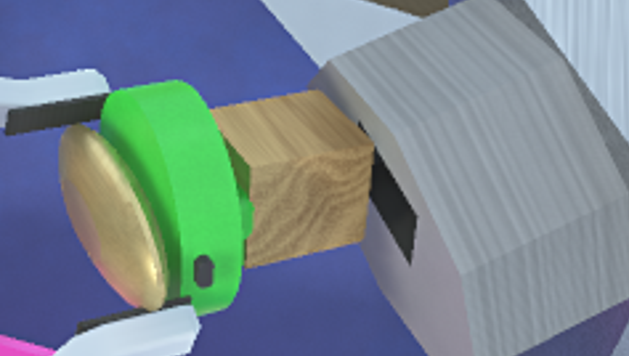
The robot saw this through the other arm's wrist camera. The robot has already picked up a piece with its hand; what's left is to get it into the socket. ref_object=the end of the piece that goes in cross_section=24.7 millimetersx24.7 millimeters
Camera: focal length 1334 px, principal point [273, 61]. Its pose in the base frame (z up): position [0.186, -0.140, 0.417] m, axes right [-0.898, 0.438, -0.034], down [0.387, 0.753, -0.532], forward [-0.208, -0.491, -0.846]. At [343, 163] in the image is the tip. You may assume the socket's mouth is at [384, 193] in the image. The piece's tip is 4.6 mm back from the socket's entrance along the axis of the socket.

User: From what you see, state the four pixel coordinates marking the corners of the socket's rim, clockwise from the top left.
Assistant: [358, 117], [417, 216], [410, 267], [355, 174]
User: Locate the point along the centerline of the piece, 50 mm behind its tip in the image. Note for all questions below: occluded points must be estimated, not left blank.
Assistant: [128, 208]
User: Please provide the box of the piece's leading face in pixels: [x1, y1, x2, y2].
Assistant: [315, 92, 374, 236]
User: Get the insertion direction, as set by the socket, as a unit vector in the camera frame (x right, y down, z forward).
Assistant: [0.90, -0.39, 0.21]
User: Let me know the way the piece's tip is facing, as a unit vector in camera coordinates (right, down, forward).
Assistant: [0.90, -0.15, 0.41]
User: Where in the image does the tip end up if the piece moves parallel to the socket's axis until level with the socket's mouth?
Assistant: [361, 155]
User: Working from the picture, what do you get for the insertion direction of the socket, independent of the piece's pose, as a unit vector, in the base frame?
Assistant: [-1.00, 0.00, 0.00]
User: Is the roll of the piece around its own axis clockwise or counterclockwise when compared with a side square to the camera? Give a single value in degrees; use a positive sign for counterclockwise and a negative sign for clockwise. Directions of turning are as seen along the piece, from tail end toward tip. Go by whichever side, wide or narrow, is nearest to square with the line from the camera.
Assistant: -35
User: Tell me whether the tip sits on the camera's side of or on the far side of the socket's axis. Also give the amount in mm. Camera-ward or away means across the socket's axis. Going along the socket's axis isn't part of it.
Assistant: Unclear from this view: somewhere between 4 mm to the camera's side and 6 mm to the far side. I'd look again from closer, or from another side.
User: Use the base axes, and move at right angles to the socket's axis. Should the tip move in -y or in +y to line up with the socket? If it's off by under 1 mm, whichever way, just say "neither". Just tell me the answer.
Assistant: +y
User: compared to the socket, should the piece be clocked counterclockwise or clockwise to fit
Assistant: clockwise
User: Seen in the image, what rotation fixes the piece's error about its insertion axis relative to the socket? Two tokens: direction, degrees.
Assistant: clockwise 26
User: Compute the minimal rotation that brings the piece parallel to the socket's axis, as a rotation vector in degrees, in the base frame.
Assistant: [0, 17, 5]
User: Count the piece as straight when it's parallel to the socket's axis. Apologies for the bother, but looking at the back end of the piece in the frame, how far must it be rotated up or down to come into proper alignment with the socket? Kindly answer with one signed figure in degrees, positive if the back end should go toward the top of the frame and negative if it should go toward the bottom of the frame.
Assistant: -11°
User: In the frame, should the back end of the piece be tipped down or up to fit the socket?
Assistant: down
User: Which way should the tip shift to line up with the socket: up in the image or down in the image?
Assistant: down
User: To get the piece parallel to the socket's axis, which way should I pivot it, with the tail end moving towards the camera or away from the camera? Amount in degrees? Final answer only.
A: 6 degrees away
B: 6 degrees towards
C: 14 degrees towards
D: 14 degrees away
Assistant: D
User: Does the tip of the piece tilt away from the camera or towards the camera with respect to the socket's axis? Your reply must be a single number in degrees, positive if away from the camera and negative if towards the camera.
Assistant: 14
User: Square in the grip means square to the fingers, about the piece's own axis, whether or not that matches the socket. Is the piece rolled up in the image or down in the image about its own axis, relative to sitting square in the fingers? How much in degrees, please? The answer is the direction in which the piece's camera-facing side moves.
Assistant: up, 26 degrees
